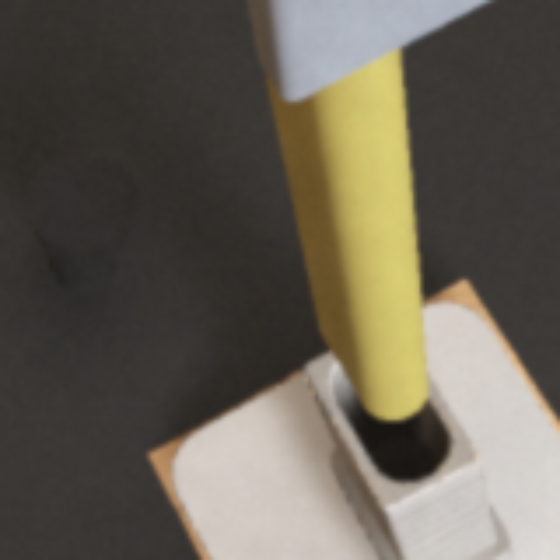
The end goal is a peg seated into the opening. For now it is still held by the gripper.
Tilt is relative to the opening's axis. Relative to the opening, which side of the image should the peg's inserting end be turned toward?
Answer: Right

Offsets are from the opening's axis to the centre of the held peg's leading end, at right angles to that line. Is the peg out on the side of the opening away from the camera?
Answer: No

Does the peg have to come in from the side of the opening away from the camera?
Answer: No
